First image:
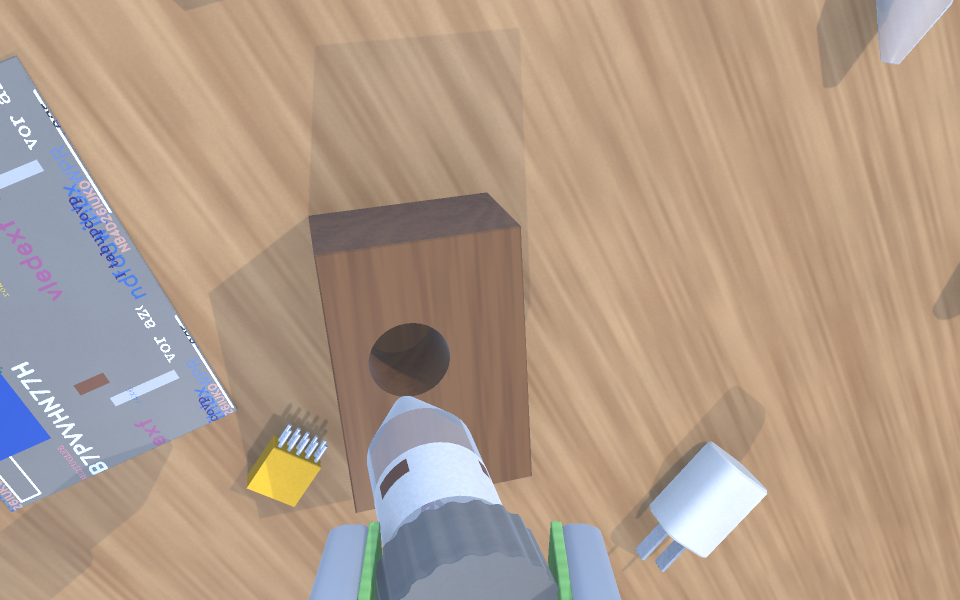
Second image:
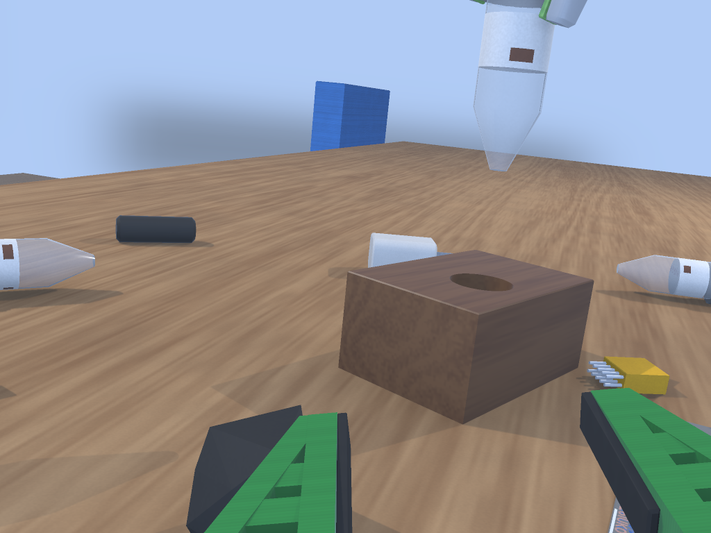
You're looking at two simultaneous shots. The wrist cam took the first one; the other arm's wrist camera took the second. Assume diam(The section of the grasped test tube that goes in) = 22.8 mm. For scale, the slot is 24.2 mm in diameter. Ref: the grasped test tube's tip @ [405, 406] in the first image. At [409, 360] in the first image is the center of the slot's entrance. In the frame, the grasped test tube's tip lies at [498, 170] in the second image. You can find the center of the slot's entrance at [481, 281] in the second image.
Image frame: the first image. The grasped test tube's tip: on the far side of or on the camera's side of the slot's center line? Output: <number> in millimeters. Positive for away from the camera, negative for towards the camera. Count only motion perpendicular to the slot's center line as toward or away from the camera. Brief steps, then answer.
The first image: tip at [405, 406], slot at [409, 360]
The second image: tip at [498, 170], slot at [481, 281]
Let g be the gap along the axis, d the offset away from the first image's camera, and s the offset to the right in the first image
s ≈ -4.7 mm
In the first image it looks 9.8 mm out along the axis: 0.47 g + 0.88 d + 0.02 s = 9.8
In the second image it looks 39.1 mm out along the axis: 0.97 g + 0.22 d + 0.08 s = 39.1
Solving: g = 43.4 mm, d = -11.9 mm
Final answer: -11.9
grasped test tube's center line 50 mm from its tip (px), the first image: [450, 548]
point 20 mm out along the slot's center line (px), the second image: [488, 230]
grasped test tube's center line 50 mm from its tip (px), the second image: [519, 18]
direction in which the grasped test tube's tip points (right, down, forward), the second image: [-0.09, 0.97, 0.24]
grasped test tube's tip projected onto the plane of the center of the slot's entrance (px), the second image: [480, 290]
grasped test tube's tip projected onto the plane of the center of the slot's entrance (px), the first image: [382, 330]
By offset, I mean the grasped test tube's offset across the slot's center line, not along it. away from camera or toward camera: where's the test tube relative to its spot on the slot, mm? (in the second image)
toward camera, 13.1 mm
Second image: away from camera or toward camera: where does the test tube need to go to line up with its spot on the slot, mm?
away from camera, 13.1 mm
